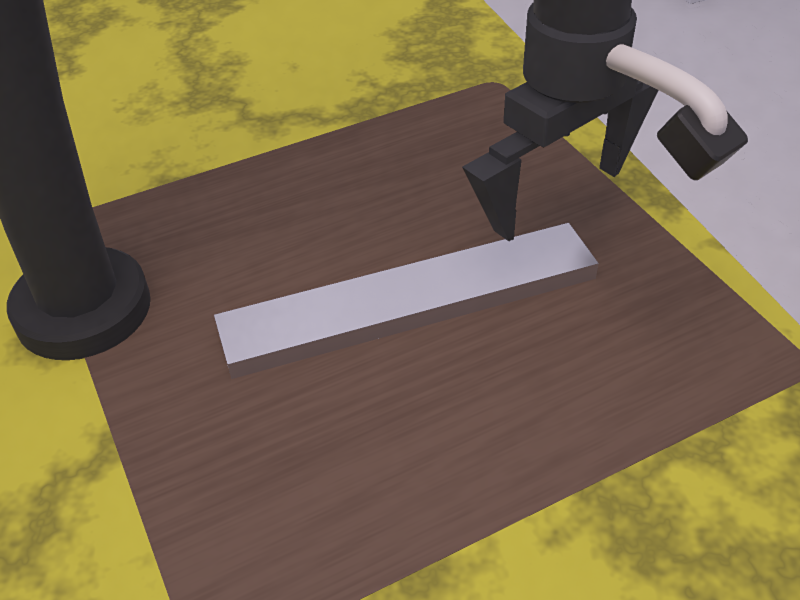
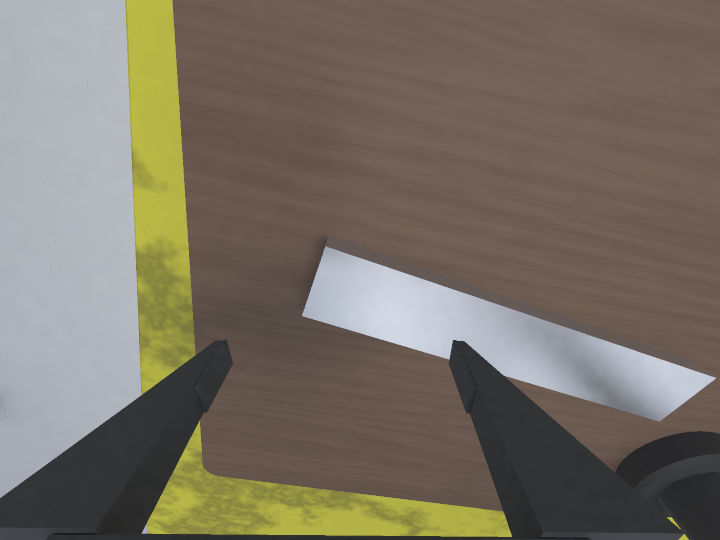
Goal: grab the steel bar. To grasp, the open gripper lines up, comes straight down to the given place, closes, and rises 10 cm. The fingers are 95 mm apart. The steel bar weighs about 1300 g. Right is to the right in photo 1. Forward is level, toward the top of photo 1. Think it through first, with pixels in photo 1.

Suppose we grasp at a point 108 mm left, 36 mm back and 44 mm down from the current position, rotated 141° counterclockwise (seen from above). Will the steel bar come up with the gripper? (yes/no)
Open fingertips: [326, 293] and [468, 289]
Their height above the table: 7 mm
Way in: a finger hits the steel bar at [323, 292].
Answer: no
